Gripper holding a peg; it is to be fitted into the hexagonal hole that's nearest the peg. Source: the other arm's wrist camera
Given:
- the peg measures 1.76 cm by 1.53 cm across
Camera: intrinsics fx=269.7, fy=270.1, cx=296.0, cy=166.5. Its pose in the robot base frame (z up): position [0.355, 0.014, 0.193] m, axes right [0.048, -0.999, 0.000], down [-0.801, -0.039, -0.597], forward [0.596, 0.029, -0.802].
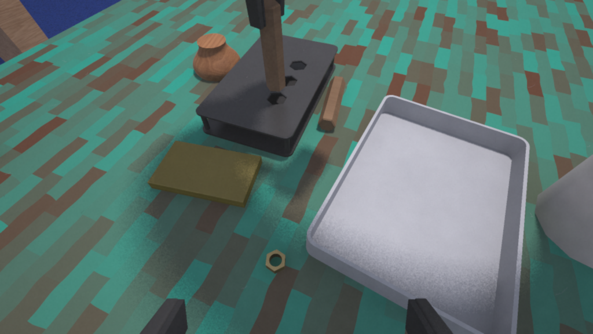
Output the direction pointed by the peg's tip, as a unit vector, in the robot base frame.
[-0.03, -0.03, -1.00]
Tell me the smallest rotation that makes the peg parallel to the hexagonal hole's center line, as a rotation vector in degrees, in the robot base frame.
[1, -2, 0]
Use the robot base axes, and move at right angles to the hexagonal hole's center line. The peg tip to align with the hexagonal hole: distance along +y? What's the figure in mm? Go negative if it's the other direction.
-0.1
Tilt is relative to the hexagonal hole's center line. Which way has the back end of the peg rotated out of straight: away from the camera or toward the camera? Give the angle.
Away from the camera, 2°
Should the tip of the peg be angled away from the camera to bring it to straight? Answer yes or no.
yes
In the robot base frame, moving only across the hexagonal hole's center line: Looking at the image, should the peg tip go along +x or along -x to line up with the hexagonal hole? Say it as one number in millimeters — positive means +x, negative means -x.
-2.6
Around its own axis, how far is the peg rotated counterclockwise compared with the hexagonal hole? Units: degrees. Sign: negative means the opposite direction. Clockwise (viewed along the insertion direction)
-14
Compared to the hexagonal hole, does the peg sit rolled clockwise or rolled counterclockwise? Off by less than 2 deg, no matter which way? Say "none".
Clockwise
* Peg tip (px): (276, 87)
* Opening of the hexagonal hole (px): (276, 98)
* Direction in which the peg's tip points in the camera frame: [0.02, 0.62, 0.78]
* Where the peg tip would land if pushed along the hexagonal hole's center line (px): (276, 96)
